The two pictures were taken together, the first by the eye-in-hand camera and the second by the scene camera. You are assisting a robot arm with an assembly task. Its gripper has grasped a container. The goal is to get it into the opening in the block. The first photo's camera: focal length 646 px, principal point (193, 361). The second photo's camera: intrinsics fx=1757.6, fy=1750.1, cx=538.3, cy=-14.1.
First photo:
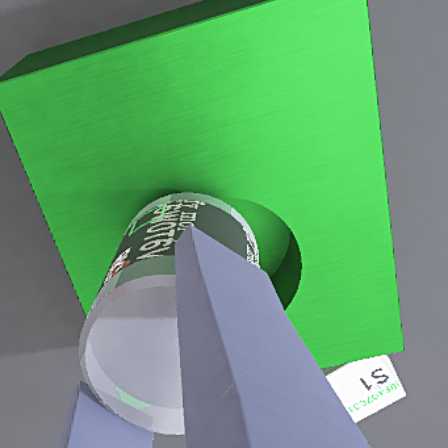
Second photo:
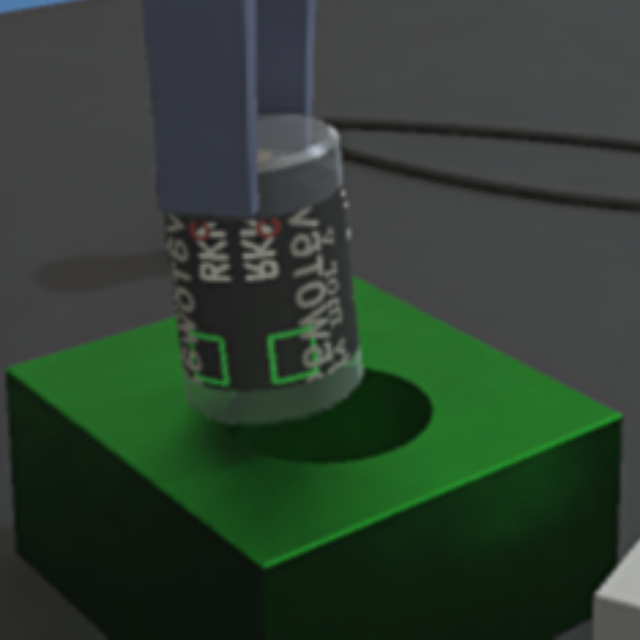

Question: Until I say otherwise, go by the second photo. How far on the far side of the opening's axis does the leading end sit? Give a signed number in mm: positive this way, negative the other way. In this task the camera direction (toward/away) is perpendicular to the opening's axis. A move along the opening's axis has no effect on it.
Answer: 3.8

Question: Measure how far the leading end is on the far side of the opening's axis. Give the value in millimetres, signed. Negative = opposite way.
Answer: 3.8

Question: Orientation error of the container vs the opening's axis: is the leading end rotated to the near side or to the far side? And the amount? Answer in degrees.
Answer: 1° to the near side

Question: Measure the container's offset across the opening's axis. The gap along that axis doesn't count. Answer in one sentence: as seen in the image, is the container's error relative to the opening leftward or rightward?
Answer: Its error is leftward.

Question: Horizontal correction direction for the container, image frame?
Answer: right

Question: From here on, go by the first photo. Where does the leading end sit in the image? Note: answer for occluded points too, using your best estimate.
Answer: (189, 258)

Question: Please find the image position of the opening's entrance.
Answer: (224, 272)

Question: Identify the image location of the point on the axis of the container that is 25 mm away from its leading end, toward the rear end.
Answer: (184, 289)

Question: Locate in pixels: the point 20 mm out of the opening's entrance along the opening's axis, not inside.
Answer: (227, 300)

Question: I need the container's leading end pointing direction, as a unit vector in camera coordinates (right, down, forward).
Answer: [0.07, -0.51, 0.86]

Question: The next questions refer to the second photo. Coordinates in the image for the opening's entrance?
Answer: (329, 412)

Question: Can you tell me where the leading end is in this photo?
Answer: (275, 388)

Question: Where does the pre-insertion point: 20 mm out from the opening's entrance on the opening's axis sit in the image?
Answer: (328, 342)

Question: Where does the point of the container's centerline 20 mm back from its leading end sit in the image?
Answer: (267, 317)

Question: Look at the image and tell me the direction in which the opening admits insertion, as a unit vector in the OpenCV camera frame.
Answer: [-0.02, 0.97, 0.24]

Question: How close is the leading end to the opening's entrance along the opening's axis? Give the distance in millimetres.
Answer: 5.6 mm

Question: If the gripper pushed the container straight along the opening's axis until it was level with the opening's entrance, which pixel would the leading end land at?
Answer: (275, 407)

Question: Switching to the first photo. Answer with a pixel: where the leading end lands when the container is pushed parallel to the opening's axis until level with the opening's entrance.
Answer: (189, 251)

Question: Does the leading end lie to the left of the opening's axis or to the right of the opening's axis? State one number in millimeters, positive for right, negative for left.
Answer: -11.4

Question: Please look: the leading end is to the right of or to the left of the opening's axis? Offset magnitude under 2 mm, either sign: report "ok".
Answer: Left
